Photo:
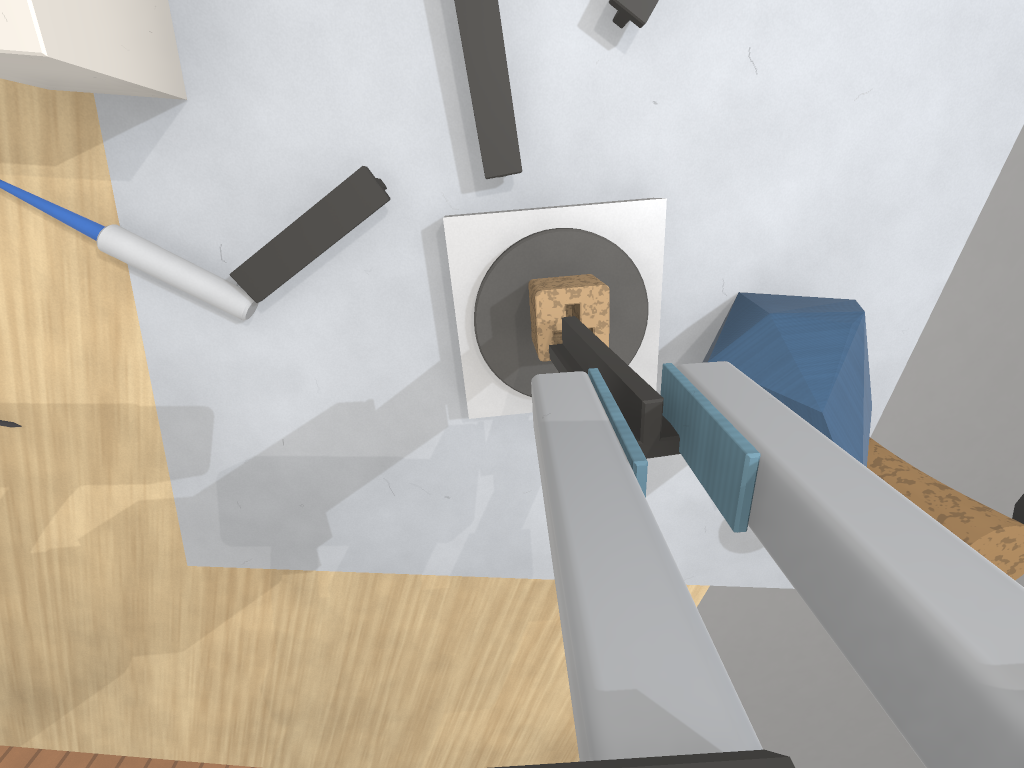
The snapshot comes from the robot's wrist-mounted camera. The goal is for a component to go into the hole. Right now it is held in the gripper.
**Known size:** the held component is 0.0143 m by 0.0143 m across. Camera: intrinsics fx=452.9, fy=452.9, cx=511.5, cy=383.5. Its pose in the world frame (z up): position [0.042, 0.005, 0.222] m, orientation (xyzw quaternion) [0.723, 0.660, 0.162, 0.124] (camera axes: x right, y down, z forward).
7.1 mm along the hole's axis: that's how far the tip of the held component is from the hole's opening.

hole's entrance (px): [573, 324]
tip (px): [568, 336]
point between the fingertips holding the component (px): [628, 395]
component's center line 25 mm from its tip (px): [589, 360]
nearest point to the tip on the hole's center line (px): [577, 330]
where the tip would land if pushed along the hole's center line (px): [564, 330]

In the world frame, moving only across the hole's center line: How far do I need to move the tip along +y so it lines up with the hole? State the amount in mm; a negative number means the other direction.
3.3

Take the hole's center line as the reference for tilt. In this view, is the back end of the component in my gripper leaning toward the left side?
No

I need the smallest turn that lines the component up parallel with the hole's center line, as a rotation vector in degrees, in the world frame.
[4, 0, 0]

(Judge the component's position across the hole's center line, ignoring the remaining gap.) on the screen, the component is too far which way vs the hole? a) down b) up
a

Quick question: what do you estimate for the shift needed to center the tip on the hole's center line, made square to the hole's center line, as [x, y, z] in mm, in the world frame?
[-1.9, 3.3, 0.0]
